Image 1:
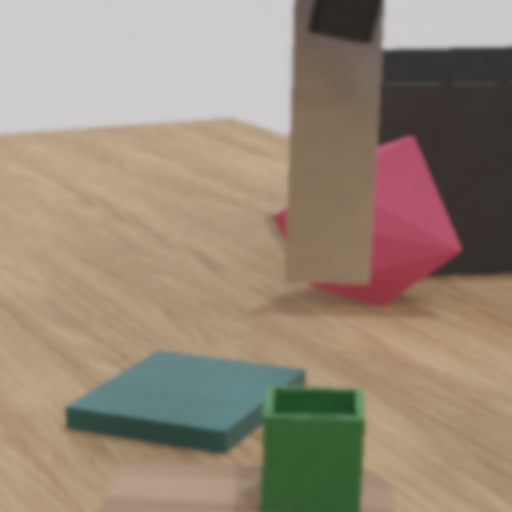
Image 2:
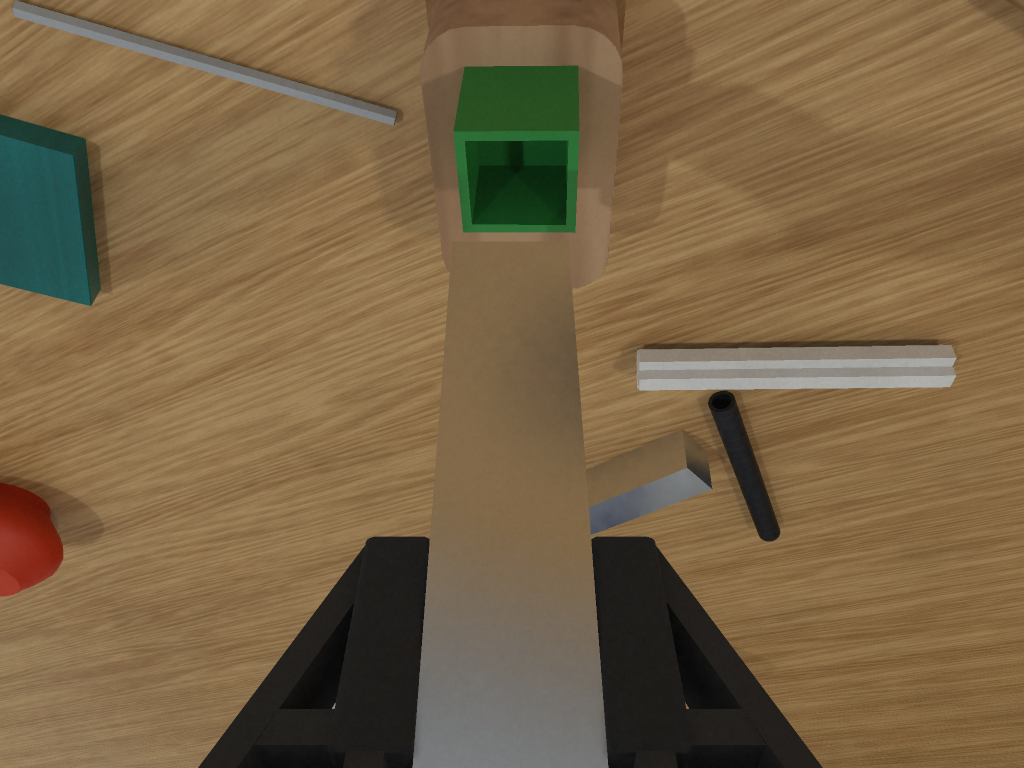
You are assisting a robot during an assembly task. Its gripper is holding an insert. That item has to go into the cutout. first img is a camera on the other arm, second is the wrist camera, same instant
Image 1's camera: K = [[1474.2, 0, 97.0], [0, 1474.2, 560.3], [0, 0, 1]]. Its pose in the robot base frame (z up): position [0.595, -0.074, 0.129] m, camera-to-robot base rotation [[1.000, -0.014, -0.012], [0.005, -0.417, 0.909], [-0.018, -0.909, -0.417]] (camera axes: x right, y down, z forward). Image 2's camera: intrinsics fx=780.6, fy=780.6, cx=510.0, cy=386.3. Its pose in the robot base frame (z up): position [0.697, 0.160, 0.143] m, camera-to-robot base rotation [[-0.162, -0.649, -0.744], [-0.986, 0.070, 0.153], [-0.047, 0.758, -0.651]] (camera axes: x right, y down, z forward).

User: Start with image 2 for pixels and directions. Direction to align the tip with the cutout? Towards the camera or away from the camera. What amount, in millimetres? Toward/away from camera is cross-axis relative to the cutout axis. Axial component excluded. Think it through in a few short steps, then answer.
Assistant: Image 2: tip at (510, 284), cutout at (517, 184)
Image 1: tip at (328, 271), cutout at (314, 401)
Let g be the gap along the axis, d the offset away from image 2's camera, and s the offset to the right in image 2
s ≈ 0.0 mm
In image 2 it looks 12.2 mm out along the axis: 0.57 g + 0.82 d = 12.2
In image 1 it looks 22.1 mm out along the axis: 0.95 g + 0.02 d - 0.32 s = 22.1
Solving: g = 23.3 mm, d = -1.3 mm
Answer: away, 1.3 mm
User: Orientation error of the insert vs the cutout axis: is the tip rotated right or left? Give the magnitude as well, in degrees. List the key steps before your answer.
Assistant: Tip at (510, 284)
50 mm back along its center line: (510, 685)
If it were straight, that would be at (482, 683)
The difference has a component of 27.8 px right
At about 11.85 px/mm, that's 27.8 / 11.85 = 2.3 mm
Its back end leans asin(2.3 / 50) = 3° that way, so its tip points left
Answer: left, 3 deg
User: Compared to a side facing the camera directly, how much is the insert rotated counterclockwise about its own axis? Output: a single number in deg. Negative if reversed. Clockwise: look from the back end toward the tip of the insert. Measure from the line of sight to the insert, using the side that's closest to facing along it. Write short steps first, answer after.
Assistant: Across its tip, its midline runs from (455, 284) to (565, 284)
Square to the camera, that would run from (455, 284) to (565, 284)
So it's rolled about 0°
Answer: 0
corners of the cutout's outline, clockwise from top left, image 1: (274, 388), (355, 390), (357, 416), (272, 414)
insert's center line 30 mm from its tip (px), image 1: (336, 88)
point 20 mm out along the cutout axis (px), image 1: (319, 290)
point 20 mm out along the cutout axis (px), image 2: (511, 275)
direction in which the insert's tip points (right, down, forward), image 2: [0.00, -0.76, 0.65]
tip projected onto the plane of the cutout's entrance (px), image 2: (517, 177)
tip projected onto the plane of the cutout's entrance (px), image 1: (322, 402)
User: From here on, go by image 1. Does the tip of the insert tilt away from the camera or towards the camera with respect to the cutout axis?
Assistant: away
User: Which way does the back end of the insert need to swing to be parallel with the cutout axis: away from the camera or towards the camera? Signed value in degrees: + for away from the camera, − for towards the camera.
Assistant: 3
